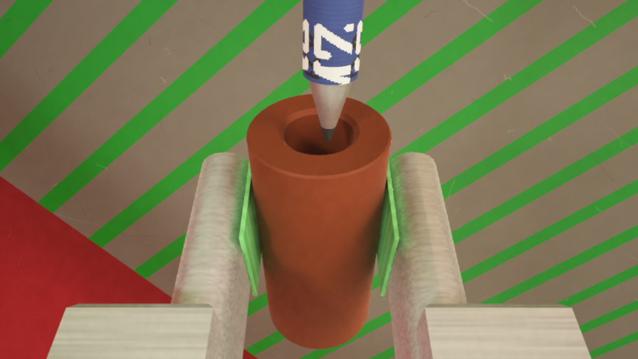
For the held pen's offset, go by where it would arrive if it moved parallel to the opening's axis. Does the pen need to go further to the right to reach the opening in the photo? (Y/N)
N
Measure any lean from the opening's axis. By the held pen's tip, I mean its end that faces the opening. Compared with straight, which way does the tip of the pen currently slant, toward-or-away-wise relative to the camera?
Toward the camera
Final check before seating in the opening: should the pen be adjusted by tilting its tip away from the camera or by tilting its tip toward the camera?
It should be adjusted by tilting its tip 4.9° away from the camera.
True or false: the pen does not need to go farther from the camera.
False
